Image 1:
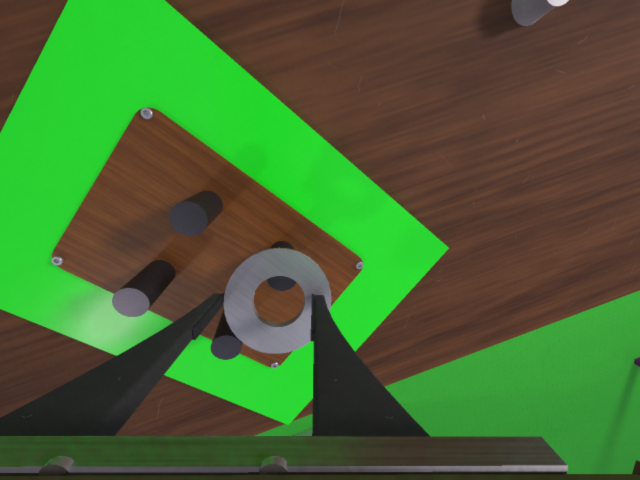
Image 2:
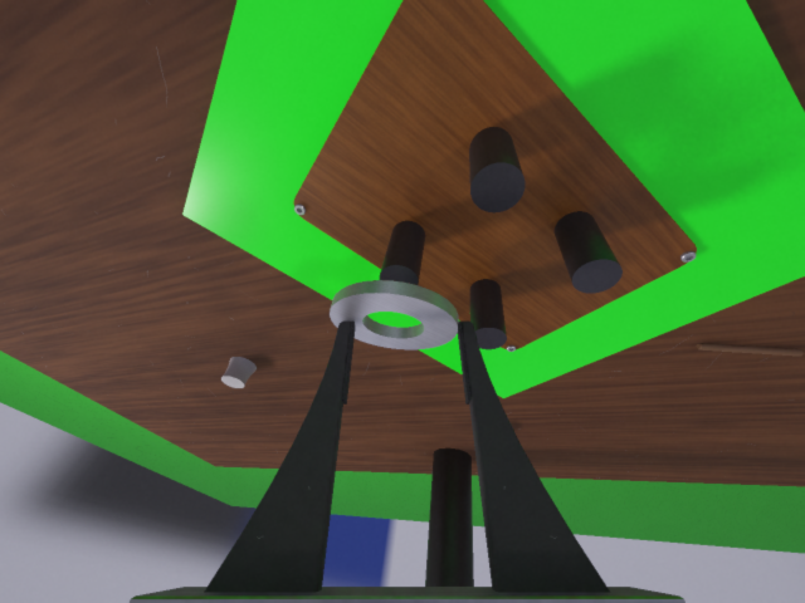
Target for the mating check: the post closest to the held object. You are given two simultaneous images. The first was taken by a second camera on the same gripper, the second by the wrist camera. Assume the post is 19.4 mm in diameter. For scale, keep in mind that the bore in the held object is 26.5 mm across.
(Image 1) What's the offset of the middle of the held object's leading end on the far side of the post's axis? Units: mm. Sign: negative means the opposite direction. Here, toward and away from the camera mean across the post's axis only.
0.9

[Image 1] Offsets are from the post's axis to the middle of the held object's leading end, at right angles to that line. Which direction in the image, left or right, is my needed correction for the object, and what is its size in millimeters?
Right, 1.8 mm

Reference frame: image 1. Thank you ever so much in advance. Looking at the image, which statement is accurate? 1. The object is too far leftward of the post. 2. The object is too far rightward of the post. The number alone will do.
1

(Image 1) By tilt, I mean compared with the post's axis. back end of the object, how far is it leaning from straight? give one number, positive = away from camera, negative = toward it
-15°

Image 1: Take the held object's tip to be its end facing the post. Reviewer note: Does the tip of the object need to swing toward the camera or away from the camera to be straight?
The tip needs to swing 15° toward the camera.
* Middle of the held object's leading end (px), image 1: [279, 298]
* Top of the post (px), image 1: [282, 277]
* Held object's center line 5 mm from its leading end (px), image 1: [279, 301]
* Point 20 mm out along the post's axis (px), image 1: [282, 294]
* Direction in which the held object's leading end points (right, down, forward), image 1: [-0.14, -0.04, 0.99]
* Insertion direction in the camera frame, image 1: [-0.15, -0.31, 0.94]
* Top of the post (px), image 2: [398, 280]
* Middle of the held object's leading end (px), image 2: [395, 314]
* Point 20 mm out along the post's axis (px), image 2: [392, 310]
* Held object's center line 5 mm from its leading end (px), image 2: [393, 324]
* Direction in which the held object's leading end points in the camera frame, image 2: [0.12, -0.86, 0.50]
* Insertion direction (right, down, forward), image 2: [0.13, -0.69, 0.71]
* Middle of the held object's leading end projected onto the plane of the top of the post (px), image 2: [402, 279]
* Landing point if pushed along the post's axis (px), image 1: [279, 278]
